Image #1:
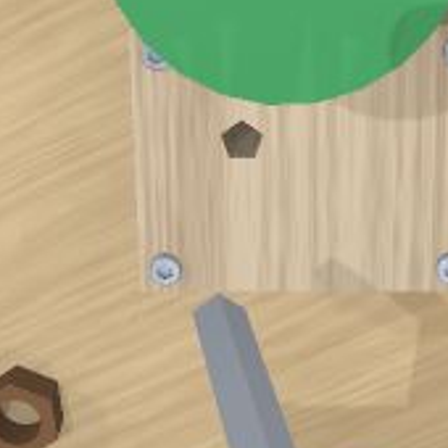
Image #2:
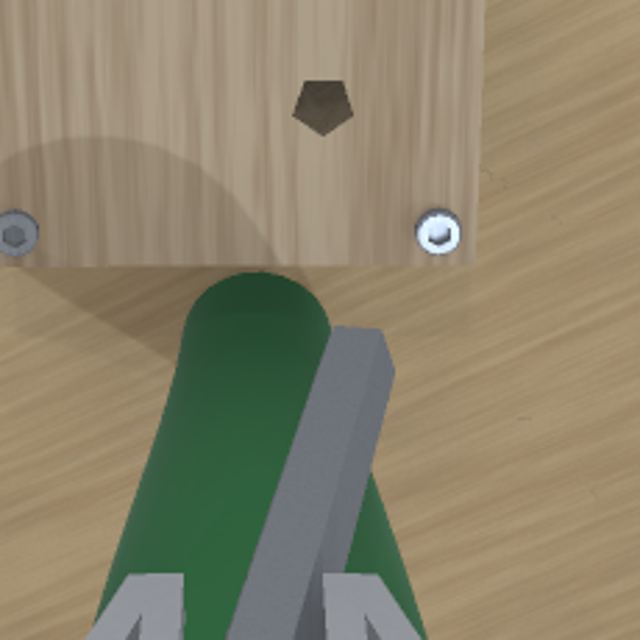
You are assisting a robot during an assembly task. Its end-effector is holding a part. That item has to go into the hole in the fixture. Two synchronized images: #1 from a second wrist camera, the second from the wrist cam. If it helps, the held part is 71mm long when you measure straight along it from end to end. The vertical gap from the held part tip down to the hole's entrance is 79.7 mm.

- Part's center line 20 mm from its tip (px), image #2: (328,453)
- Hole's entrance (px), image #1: (241,141)
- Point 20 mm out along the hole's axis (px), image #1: (238,174)
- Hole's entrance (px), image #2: (323,106)
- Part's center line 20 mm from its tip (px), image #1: (238,382)
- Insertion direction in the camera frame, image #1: [0.00, -0.33, 0.95]
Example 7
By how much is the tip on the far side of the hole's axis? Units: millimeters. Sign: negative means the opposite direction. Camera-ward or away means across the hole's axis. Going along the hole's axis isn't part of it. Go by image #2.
-1
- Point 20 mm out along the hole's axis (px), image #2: (328,156)
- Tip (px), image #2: (357,356)
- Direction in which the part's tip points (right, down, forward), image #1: [-0.18, -0.32, 0.93]
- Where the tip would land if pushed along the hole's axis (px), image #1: (238,144)
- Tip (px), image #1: (218,317)
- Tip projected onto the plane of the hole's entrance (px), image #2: (328,101)
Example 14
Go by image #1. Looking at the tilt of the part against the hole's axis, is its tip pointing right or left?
Left
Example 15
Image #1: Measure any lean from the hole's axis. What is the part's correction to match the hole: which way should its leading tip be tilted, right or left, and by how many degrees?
Right, 10.5 degrees
